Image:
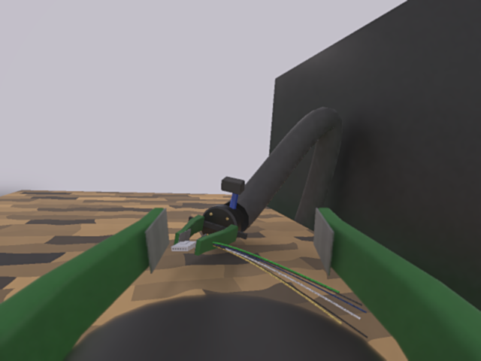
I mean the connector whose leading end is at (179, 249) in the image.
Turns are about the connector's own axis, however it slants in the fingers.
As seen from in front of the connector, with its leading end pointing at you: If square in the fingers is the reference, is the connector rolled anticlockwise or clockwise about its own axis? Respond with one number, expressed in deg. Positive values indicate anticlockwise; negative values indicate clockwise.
18
